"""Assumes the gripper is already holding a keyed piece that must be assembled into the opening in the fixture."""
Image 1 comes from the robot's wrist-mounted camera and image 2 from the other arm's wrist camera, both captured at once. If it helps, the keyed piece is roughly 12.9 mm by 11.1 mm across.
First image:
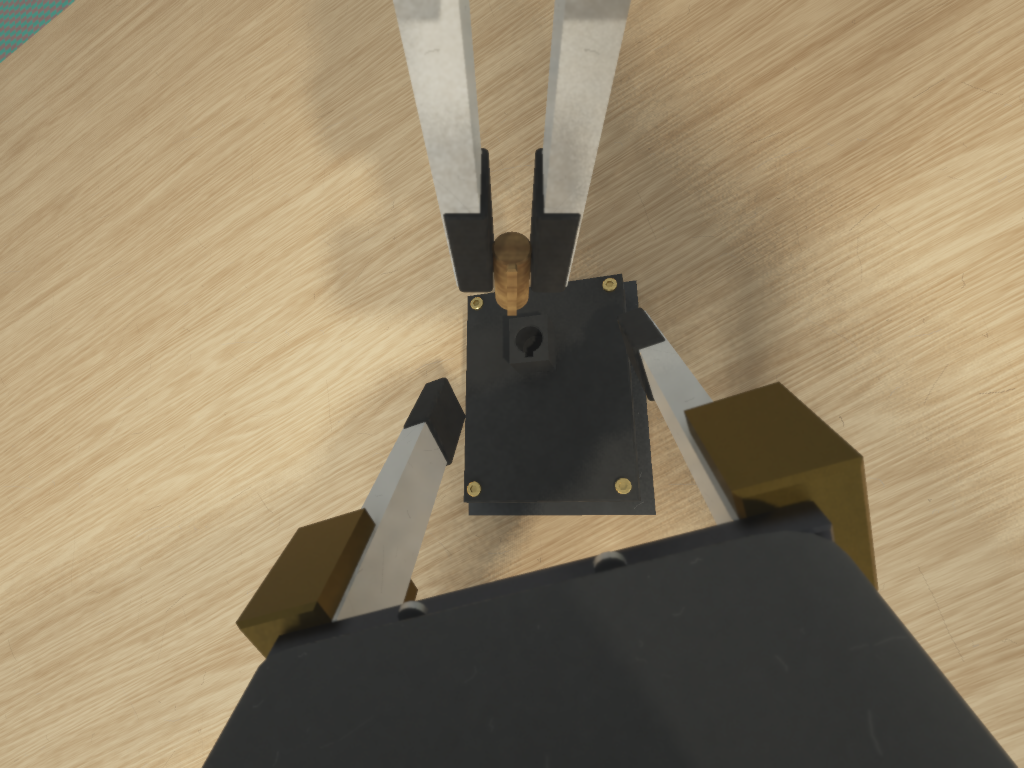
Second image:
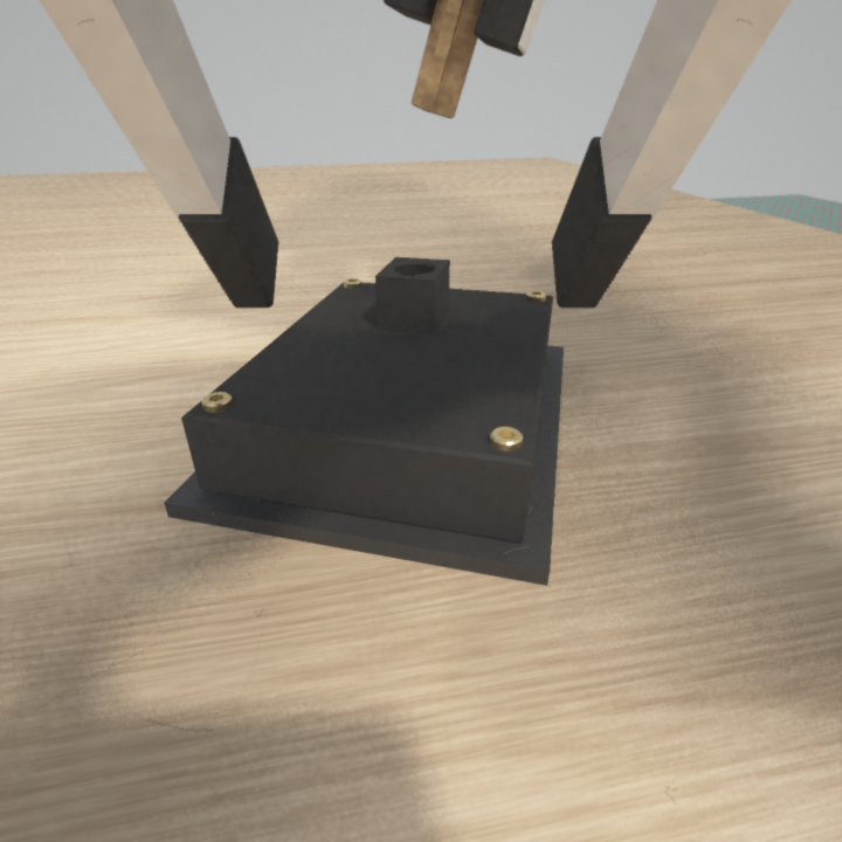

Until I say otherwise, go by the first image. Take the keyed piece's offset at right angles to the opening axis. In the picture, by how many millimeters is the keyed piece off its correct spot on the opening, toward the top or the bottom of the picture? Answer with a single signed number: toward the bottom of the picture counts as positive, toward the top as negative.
-1.0 mm
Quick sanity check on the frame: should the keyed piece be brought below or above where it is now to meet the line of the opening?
Below
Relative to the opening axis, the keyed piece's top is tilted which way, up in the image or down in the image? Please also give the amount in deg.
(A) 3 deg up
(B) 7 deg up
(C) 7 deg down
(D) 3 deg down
A
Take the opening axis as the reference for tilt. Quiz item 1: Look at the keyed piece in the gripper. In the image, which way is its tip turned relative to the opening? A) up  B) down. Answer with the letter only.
B
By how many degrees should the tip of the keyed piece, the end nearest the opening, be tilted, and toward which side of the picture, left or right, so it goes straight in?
17° to the right
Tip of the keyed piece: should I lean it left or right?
Right.
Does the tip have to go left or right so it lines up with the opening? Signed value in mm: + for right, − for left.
-4.7
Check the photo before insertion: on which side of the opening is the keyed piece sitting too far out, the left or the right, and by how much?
The right, 4.7 mm
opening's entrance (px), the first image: [528, 338]
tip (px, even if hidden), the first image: [511, 296]
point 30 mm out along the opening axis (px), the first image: [506, 310]
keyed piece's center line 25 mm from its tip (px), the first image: [511, 253]
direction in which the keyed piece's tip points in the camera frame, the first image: [0.00, 0.30, 0.95]
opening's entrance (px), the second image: [414, 267]
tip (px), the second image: [432, 111]
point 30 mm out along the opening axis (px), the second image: [412, 148]
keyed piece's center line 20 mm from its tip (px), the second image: [458, 14]
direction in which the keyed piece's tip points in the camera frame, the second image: [-0.29, 0.81, 0.52]
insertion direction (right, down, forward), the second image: [0.01, 0.86, 0.51]
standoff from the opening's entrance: 38.2 mm
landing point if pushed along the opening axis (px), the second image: [431, 267]
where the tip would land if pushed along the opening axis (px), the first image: [539, 335]
